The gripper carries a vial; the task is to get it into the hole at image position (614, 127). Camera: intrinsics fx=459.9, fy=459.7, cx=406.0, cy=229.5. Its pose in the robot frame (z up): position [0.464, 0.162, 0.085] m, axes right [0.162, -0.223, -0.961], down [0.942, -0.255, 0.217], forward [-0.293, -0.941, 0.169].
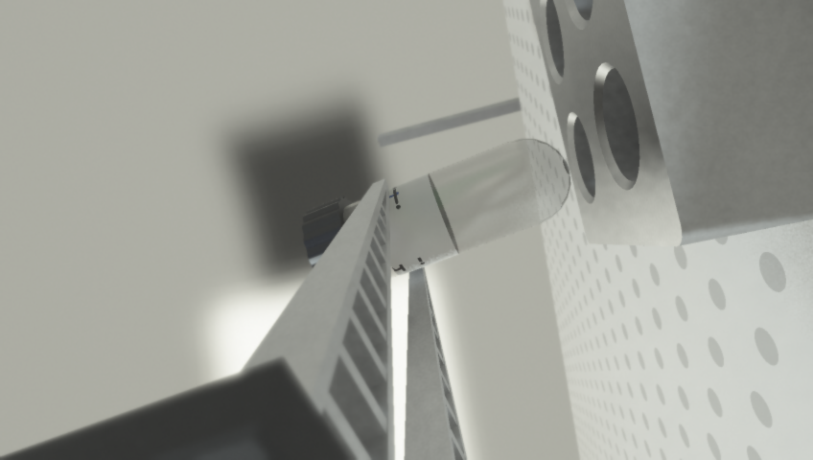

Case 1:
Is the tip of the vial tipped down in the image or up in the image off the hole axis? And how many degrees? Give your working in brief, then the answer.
Tip at (566, 166)
50 mm back along its center line: (418, 223)
If it were straight, that would be at (412, 202)
The difference has a component of 21.0 px down in the image
At about 3.01 px/mm, that's 21.0 / 3.01 = 7.0 mm
Its tail end leans asin(7.0 / 50) = 8° that way, so its tip points up in the image
Final answer: Up, 8°

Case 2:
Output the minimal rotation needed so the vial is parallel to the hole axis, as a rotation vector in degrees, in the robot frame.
[-1, -8, 0]

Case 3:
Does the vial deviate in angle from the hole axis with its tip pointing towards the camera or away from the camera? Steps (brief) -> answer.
If it were straight, the vial would be seen about 79° from end-on
It's seen about 78° from end-on
Its tail end leans 79 - 78 = 1° towards the camera, so its tip points away from the camera
Final answer: Away

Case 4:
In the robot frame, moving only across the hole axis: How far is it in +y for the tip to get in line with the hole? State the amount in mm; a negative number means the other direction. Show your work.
Move down in the image ≈ -7.7 mm, along [0.93, -0.37, 0.00]
Move away from the camera ≈ -16.6 mm, along [-0.37, -0.93, 0.00]
y: -7.7 × -0.37 + -16.6 × -0.93 = 18.3 mm
Final answer: 18.3

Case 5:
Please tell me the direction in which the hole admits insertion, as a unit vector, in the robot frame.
[0.00, 0.00, -1.00]

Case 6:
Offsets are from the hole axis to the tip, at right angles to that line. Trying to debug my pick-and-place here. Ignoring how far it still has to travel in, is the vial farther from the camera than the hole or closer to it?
Farther

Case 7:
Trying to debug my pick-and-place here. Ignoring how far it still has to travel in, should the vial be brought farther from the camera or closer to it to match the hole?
Closer

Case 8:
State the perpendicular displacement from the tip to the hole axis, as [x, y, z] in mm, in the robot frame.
[-1.0, 18.3, 0.0]
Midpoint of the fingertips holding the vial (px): (399, 225)
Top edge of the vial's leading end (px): (563, 158)
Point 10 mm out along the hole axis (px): (576, 137)
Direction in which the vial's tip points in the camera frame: [0.92, -0.35, -0.15]
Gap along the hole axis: 11.2 mm
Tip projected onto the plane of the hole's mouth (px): (603, 157)
